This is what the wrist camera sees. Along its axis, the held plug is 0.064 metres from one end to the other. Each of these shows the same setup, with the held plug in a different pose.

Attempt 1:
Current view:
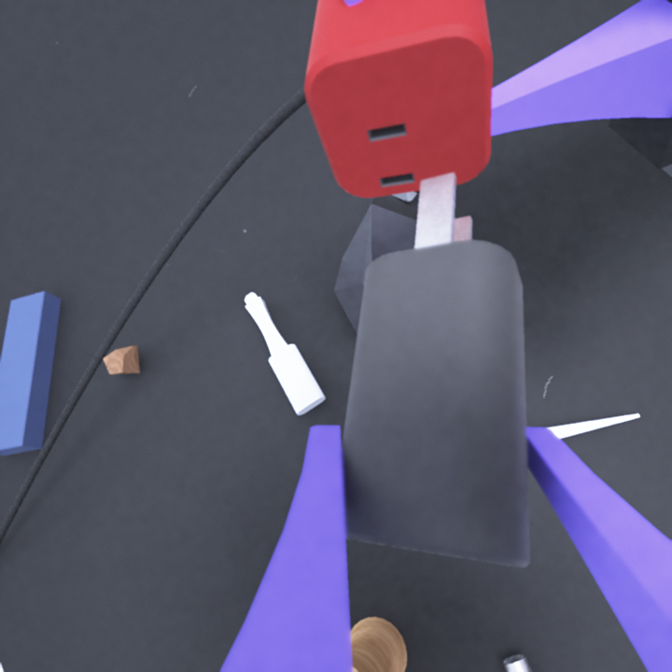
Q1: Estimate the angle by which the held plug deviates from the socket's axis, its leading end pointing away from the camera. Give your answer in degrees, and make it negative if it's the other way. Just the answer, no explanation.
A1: -2.0
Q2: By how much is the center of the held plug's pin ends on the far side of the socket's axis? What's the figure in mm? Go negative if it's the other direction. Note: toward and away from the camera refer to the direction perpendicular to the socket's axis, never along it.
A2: 2.3
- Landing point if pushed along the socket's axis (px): (445, 161)
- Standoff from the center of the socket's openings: 10.6 mm

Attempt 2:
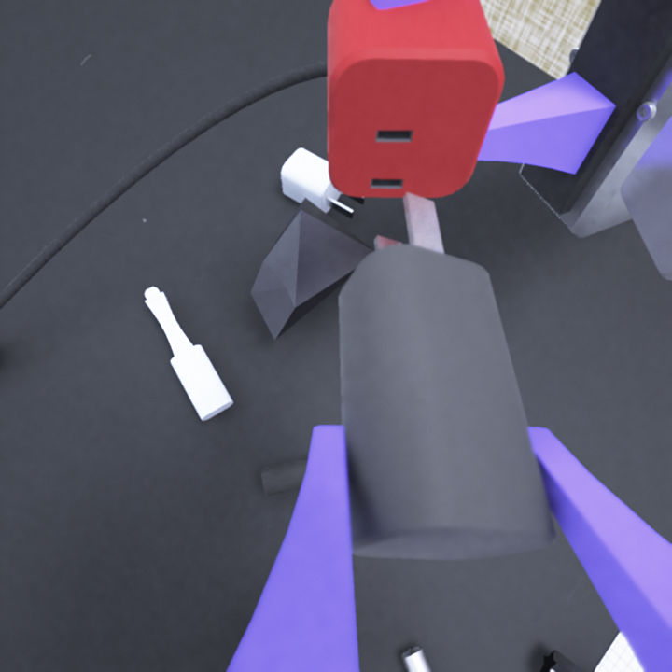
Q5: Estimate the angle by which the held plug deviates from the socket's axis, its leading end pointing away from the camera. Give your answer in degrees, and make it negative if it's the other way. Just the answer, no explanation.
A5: 2.8
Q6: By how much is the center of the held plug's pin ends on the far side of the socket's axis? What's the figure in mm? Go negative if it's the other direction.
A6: 4.1
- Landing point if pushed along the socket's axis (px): (397, 174)
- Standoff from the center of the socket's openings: 13.9 mm

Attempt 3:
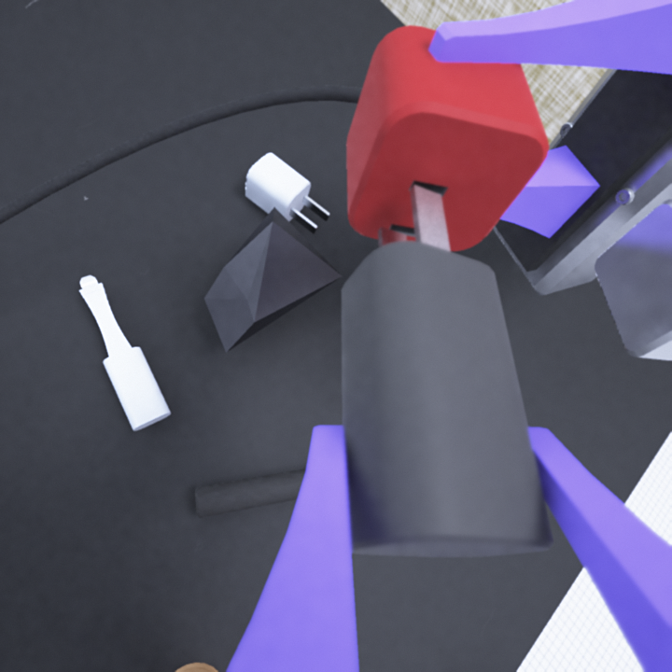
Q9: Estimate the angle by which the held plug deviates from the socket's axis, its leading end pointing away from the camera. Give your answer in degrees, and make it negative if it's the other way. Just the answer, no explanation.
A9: 0.0
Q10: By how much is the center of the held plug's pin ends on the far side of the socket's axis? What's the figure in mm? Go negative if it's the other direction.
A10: -2.6
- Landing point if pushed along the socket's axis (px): (406, 203)
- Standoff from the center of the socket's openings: 2.6 mm
